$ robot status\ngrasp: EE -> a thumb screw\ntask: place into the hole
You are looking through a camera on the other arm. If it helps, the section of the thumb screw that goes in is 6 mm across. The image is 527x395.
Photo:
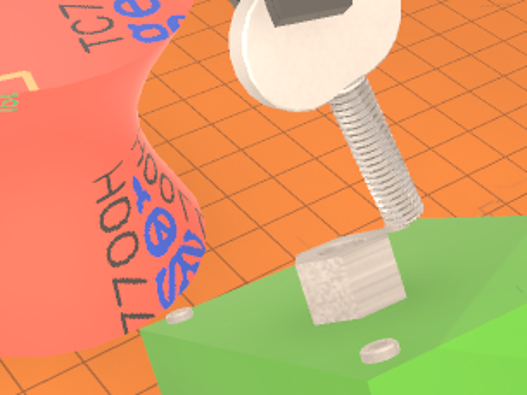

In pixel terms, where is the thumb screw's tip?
(404, 215)

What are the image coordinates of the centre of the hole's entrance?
(340, 246)

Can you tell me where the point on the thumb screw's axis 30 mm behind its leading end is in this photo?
(316, 22)

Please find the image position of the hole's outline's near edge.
(341, 250)

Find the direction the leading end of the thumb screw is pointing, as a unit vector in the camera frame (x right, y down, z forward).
[0.41, 0.80, 0.44]

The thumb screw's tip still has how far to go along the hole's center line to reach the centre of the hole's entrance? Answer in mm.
1 mm

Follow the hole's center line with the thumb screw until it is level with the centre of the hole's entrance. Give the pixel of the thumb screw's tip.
(406, 222)

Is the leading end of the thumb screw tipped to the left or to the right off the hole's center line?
right

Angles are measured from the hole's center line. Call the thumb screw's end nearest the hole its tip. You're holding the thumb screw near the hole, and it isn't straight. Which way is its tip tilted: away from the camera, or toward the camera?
away

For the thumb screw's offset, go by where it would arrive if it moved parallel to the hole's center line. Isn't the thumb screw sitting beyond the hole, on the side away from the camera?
Yes

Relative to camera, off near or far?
Far
